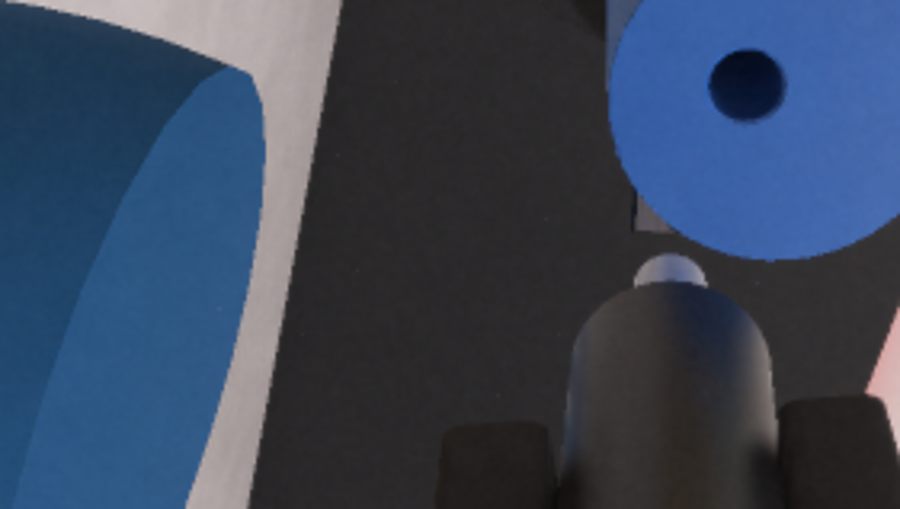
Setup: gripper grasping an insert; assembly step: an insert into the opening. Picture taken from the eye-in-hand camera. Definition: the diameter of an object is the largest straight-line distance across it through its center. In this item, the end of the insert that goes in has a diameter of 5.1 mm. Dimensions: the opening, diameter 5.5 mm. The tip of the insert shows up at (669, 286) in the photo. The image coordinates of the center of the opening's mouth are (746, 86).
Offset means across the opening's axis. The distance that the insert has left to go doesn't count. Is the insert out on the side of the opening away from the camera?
Yes

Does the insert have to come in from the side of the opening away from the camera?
Yes
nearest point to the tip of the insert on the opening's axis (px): (756, 137)
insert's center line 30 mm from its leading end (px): (670, 483)
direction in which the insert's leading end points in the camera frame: [0.04, -0.45, 0.89]
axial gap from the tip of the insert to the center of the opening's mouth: 10.5 mm

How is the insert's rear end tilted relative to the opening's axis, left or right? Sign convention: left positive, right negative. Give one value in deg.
+1
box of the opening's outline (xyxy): [708, 50, 783, 122]

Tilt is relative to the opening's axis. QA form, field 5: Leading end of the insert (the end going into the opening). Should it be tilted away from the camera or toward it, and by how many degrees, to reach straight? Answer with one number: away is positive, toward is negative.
-3°

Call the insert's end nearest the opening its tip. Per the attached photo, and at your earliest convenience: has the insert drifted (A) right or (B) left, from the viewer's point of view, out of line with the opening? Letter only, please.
B

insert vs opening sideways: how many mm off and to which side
7.3 mm, left
